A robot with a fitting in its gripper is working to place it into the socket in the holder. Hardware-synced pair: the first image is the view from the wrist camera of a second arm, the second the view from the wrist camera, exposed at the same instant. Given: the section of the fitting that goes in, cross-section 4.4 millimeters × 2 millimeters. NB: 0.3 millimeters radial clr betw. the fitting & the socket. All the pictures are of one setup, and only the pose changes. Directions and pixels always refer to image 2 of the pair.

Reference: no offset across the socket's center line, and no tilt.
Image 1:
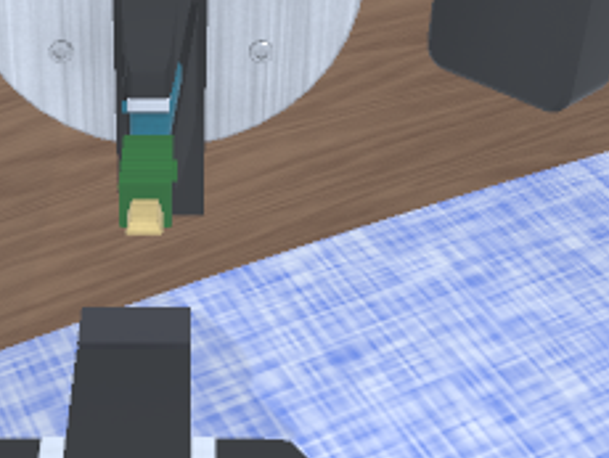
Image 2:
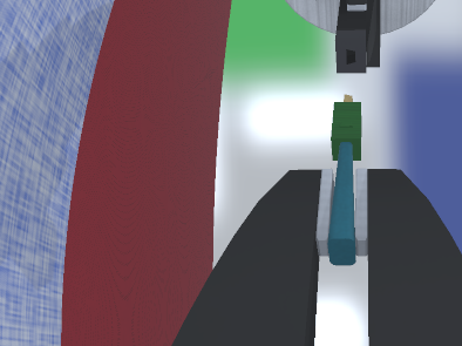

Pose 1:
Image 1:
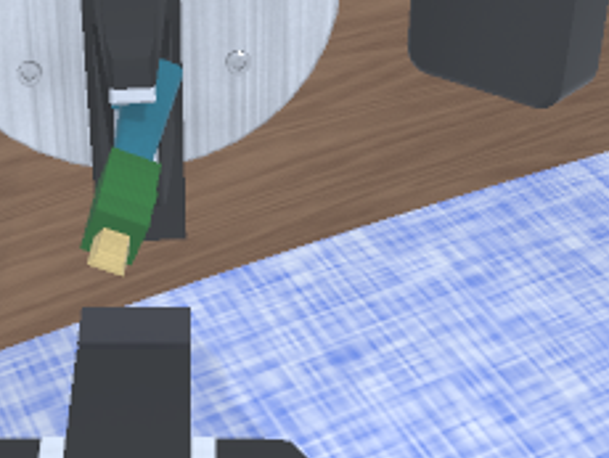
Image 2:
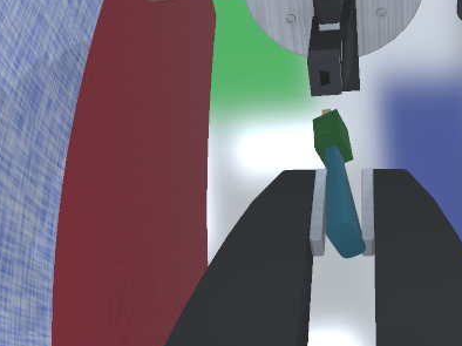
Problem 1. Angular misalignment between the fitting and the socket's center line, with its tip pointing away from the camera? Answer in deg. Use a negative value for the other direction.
5

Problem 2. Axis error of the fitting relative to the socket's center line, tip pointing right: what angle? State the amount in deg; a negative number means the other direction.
-4

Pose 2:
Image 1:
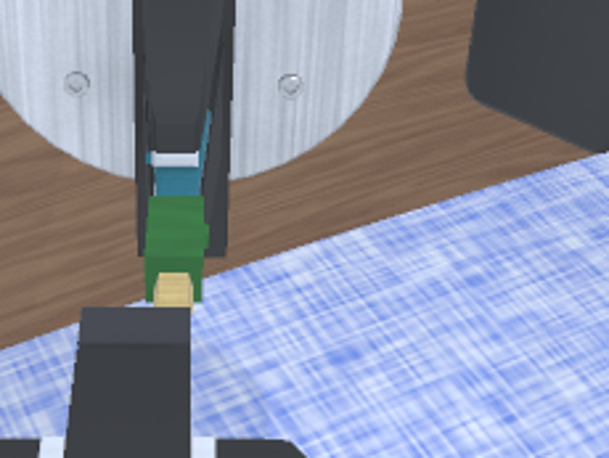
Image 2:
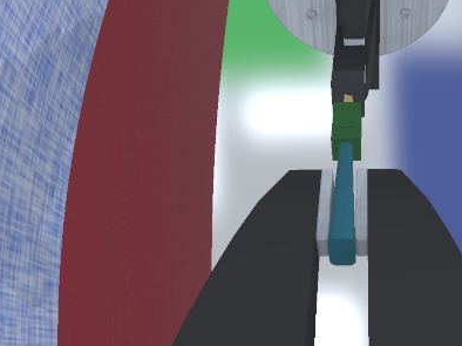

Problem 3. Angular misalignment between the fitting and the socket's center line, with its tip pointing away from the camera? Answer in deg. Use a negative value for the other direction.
1

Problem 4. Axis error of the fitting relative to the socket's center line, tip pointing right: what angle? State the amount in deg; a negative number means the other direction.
0

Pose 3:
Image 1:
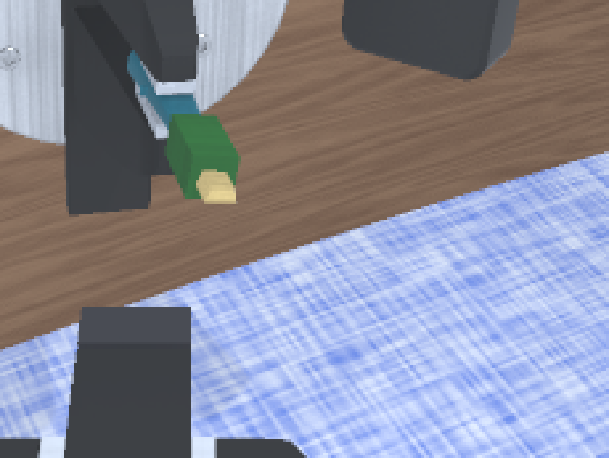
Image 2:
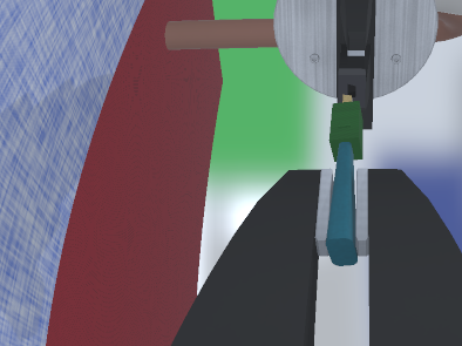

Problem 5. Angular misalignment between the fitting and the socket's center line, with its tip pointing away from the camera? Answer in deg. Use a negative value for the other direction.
-13

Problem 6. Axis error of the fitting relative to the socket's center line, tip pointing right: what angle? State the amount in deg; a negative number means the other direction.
1

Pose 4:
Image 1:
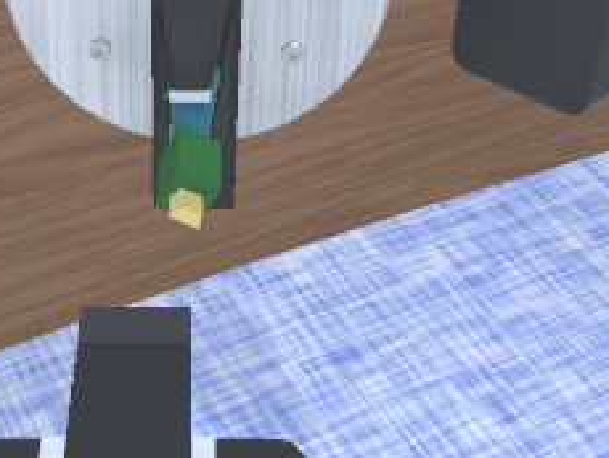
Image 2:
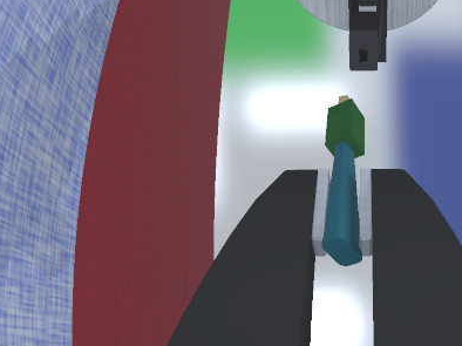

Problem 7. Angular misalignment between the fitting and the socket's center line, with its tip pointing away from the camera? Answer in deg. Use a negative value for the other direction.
1

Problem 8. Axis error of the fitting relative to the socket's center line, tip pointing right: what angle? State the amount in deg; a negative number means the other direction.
-1
